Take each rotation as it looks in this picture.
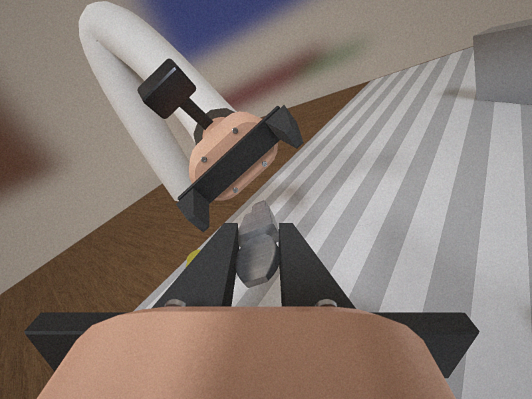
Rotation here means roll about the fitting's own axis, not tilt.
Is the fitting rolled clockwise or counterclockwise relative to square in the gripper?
Counterclockwise
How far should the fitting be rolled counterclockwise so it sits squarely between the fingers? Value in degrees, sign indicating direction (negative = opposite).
-25
